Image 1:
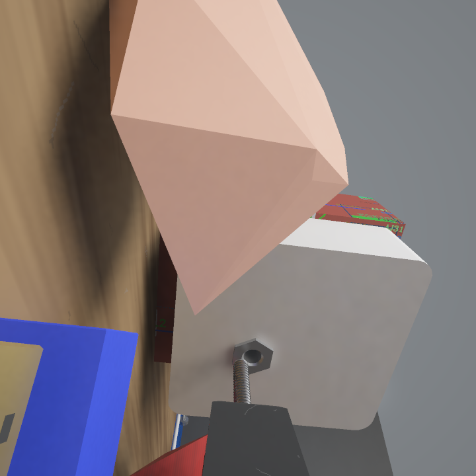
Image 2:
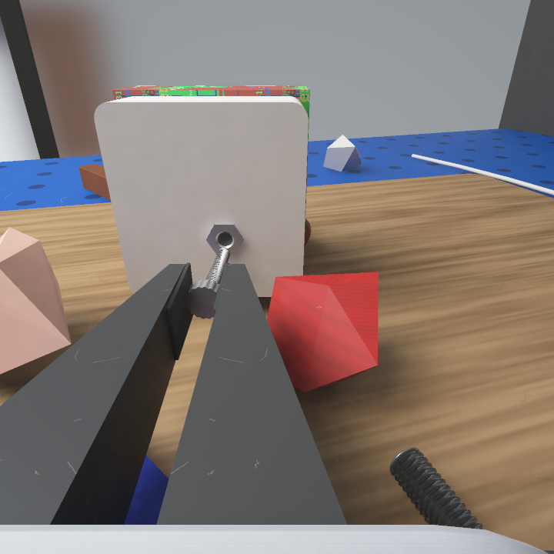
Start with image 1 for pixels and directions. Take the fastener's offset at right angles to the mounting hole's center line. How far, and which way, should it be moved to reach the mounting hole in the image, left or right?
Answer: 4.0 mm right
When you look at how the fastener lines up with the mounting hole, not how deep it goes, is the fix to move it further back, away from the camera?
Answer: Yes
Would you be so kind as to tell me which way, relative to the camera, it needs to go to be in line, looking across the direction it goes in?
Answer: Away from the camera
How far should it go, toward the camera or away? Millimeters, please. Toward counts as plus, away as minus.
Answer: -0.7 mm
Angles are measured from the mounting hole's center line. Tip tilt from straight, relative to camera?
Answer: 3° away from the camera.
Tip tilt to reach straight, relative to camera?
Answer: 3° toward the camera.
